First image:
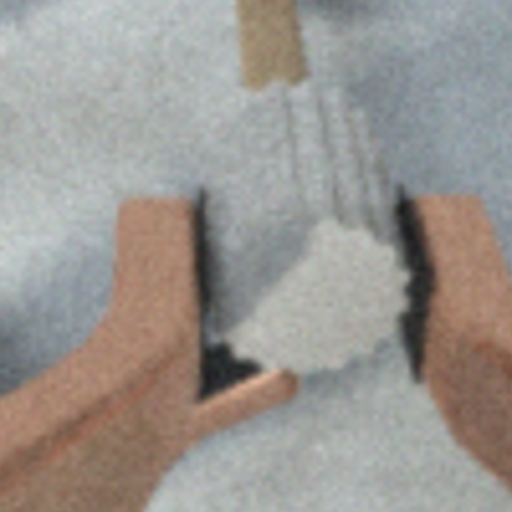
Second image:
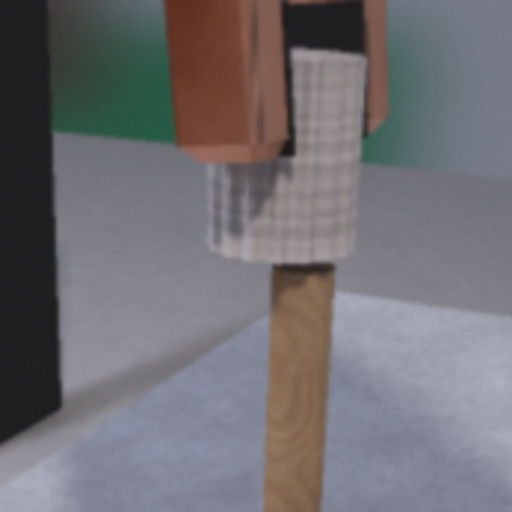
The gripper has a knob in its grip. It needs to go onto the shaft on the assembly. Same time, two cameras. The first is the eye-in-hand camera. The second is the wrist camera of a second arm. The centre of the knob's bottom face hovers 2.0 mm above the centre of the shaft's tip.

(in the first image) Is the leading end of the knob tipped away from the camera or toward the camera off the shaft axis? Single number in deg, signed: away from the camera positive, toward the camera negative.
0

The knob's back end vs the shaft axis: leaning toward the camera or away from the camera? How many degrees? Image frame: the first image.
0°

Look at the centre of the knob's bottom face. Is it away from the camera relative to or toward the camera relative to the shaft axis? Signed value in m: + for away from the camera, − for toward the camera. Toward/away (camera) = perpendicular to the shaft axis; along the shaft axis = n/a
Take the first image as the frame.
-0.0033

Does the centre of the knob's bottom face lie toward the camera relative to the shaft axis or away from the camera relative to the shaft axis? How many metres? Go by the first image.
toward, 0.0033 m

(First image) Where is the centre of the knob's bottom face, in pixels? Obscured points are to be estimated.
(290, 156)

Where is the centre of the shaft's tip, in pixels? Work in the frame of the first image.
(287, 172)

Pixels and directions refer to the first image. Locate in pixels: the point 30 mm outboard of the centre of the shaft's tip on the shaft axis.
(311, 373)

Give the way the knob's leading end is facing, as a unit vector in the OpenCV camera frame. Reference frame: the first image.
[0.00, -0.44, 0.90]

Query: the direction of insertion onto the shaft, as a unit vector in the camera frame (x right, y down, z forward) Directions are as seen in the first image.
[0.00, -0.44, 0.90]

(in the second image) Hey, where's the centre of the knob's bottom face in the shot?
(280, 245)

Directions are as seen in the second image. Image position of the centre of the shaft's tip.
(303, 266)

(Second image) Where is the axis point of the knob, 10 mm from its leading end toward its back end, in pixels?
(283, 162)

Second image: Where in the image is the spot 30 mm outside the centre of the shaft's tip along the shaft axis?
(316, 1)

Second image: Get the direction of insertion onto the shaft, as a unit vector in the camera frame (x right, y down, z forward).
[-0.03, 0.93, 0.37]

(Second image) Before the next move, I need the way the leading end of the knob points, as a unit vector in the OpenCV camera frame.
[-0.03, 0.93, 0.37]

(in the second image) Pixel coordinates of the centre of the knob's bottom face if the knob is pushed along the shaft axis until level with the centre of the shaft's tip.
(279, 261)

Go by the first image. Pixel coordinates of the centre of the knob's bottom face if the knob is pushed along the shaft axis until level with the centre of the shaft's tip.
(288, 145)
